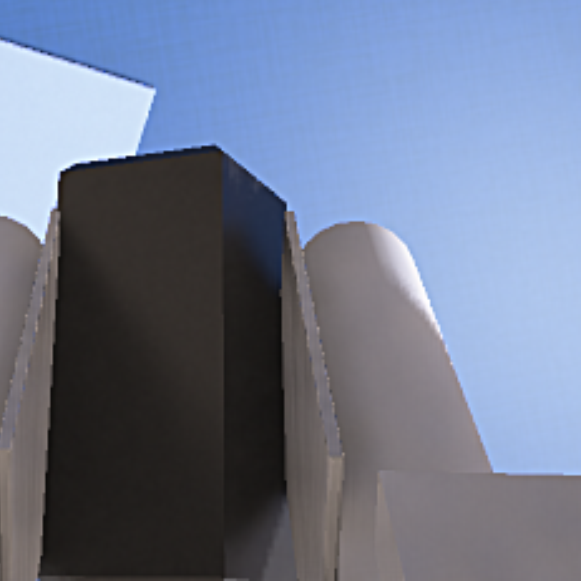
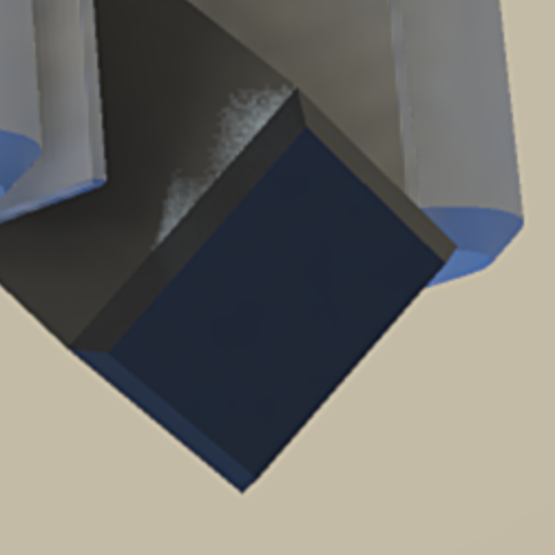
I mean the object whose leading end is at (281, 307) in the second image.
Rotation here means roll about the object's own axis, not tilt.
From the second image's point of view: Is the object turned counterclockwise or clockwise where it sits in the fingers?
Clockwise
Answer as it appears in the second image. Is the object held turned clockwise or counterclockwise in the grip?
Clockwise
